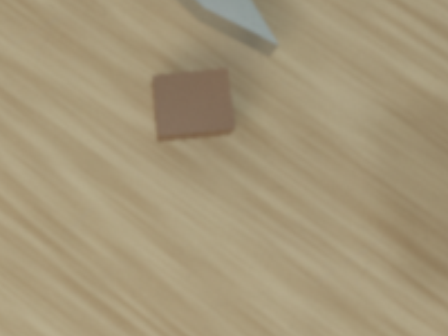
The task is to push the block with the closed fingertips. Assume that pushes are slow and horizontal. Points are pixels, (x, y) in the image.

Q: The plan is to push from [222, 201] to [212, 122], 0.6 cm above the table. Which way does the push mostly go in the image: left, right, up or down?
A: up

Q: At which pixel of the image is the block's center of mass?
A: [191, 106]

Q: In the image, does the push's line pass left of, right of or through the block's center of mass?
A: Right of it

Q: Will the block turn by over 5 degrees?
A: Yes
